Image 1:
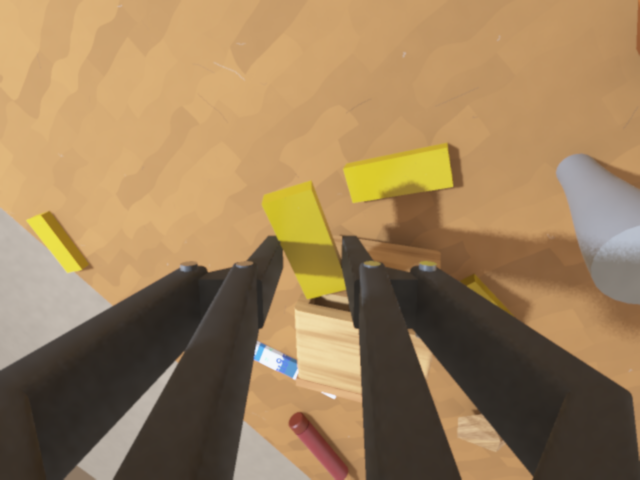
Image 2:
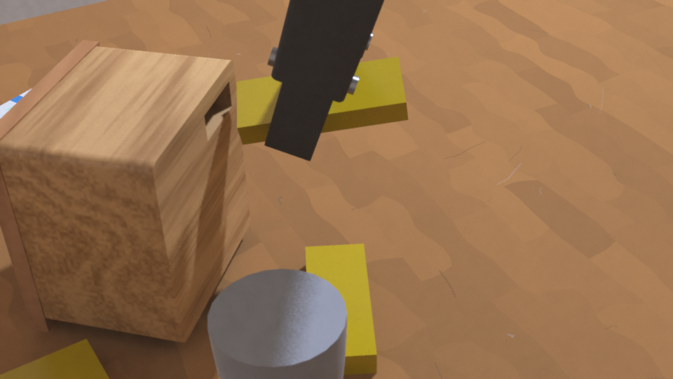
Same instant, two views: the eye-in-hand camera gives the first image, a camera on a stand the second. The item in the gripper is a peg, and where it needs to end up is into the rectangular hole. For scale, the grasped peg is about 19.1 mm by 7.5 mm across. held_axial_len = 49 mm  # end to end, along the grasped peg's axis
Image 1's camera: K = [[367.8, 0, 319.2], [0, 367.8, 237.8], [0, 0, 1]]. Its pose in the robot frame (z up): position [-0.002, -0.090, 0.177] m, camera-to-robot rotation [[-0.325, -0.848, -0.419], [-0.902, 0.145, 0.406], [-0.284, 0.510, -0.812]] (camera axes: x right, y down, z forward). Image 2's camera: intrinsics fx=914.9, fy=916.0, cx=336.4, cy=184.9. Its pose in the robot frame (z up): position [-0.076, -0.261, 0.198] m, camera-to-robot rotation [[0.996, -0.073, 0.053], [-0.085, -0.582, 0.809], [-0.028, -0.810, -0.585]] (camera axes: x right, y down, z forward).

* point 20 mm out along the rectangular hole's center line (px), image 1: [334, 264]
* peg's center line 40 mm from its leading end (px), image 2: [372, 92]
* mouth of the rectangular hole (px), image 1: [333, 301]
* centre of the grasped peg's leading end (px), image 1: [327, 288]
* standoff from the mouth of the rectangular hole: 5 mm
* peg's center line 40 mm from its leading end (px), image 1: [295, 213]
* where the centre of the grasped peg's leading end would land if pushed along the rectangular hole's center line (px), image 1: [327, 297]
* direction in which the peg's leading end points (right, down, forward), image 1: [0.31, 0.78, 0.54]
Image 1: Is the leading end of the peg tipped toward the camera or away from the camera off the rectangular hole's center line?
away
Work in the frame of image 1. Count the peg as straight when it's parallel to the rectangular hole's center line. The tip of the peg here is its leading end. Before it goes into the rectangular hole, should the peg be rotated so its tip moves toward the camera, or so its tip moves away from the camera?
It should be rotated so its tip moves toward the camera.
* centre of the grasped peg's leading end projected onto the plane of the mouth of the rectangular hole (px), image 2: [223, 110]
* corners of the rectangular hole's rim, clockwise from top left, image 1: [314, 291], [358, 299], [354, 312], [308, 303]
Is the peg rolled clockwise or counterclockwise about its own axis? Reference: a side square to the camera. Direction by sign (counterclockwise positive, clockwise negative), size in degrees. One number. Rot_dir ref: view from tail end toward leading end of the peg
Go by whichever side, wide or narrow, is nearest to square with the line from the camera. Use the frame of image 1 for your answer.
-14
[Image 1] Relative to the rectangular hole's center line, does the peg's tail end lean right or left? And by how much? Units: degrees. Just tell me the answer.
left, 18°
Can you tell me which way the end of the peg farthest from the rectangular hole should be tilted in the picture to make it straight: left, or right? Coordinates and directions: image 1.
Right
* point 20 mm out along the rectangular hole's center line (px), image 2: [282, 118]
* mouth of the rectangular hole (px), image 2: [218, 110]
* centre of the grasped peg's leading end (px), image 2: [239, 112]
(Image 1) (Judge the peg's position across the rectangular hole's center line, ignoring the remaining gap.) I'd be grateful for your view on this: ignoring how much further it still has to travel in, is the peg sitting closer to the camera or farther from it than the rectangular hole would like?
farther
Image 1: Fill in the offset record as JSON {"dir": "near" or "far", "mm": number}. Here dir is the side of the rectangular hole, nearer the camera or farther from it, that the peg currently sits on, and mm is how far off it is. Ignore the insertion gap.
{"dir": "far", "mm": 3}
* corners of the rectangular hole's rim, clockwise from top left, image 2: [229, 81], [231, 106], [207, 141], [204, 115]
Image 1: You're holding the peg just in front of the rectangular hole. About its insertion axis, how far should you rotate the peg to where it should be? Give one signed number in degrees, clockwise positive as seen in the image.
+16°
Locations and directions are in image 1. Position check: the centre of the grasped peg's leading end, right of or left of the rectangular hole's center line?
left
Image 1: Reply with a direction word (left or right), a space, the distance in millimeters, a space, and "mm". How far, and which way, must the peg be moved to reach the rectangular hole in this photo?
right 3 mm
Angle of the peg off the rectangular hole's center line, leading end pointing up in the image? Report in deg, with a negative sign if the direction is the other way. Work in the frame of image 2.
-15
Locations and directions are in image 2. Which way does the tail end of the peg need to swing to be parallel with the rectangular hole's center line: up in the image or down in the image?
down
